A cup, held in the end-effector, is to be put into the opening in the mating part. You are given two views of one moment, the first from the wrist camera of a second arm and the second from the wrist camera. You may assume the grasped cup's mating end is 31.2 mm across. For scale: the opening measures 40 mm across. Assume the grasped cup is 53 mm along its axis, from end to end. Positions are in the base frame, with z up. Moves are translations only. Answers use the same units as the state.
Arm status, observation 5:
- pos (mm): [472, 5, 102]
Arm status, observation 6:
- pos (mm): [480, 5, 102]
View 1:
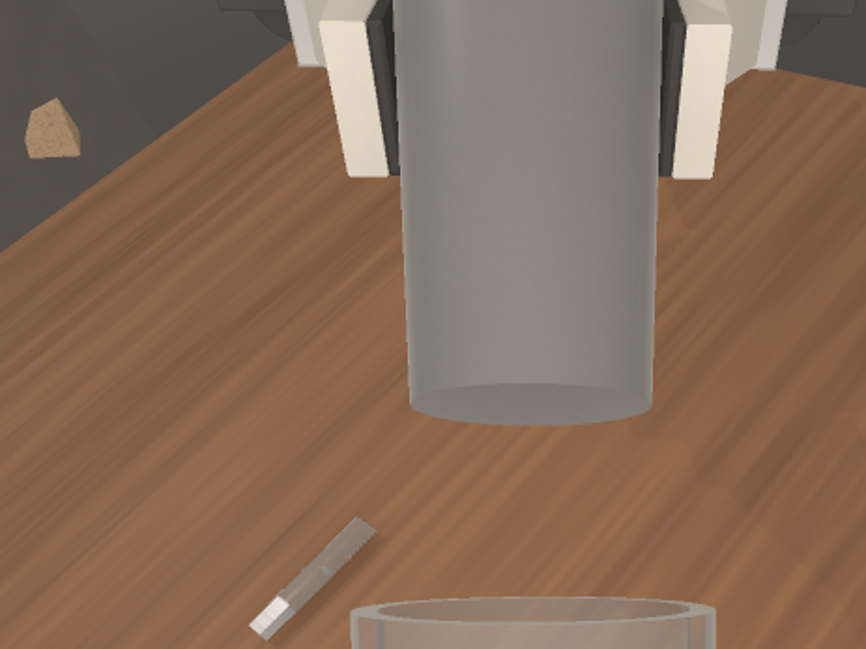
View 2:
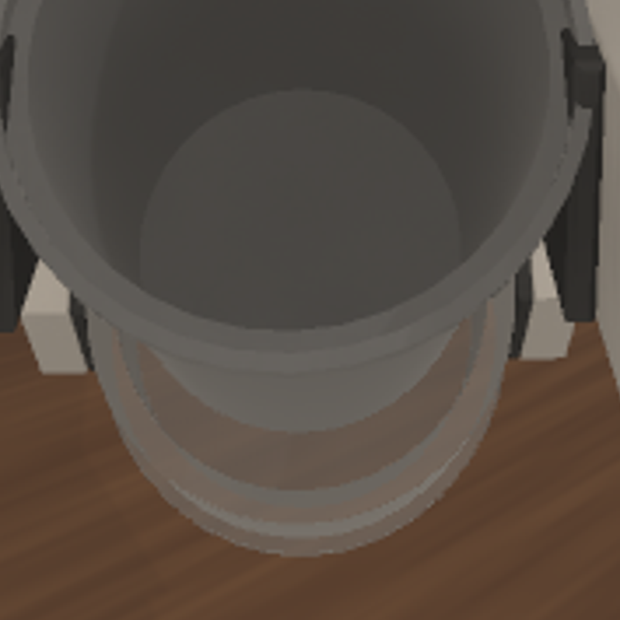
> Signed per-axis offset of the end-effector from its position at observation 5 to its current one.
[8, 0, 0]
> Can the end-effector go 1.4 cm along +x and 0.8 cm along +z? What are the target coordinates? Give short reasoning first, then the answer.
Now at [480, 5, 102]
Move by [14, 0, 8]
x: 480 + 14 = 494
y: 5 + 0 = 5
z: 102 + 8 = 110
Answer: [494, 5, 110]
